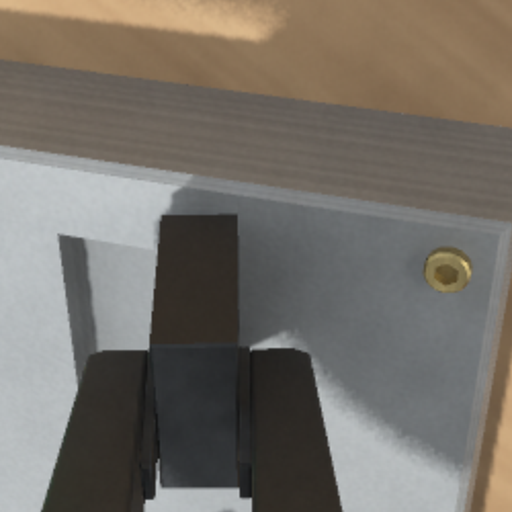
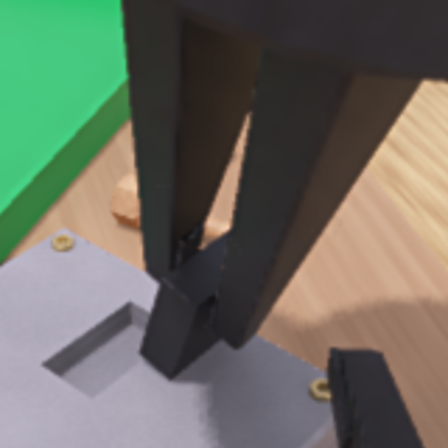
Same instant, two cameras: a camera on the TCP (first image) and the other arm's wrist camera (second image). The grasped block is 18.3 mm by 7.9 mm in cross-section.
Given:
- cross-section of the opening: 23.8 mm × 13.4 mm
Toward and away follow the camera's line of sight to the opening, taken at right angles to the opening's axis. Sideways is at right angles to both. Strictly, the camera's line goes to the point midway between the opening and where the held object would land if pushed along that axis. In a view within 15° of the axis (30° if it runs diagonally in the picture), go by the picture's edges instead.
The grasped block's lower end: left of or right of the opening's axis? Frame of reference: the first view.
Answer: right

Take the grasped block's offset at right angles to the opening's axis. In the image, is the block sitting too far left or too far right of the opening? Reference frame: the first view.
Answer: Right

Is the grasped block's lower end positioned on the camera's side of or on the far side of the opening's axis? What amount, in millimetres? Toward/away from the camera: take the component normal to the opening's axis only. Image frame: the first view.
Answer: camera's side, 13.1 mm

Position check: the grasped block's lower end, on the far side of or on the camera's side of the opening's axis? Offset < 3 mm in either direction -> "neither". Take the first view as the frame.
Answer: camera's side

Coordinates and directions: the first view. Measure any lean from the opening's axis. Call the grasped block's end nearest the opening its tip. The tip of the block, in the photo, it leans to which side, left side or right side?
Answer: left

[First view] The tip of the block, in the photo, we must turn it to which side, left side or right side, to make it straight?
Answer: right
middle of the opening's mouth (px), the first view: x=122, y=330
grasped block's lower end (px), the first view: x=202, y=286
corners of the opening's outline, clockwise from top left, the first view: x=57, y=233, x=171, y=252, x=180, y=418, x=79, y=398
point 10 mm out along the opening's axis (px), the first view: x=88, y=382
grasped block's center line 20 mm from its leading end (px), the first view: x=197, y=407
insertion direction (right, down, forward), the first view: [0.29, -0.63, 0.72]
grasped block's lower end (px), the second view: x=187, y=341
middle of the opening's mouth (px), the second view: x=112, y=347
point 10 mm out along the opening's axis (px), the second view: x=108, y=306
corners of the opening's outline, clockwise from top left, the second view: x=40, y=364, x=129, y=300, x=181, y=330, x=92, y=399
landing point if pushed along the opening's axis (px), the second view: x=187, y=346
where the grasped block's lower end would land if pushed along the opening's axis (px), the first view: x=206, y=279

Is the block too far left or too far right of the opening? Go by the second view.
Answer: right

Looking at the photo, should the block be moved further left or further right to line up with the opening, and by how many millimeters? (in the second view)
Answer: Further left, 14.0 mm
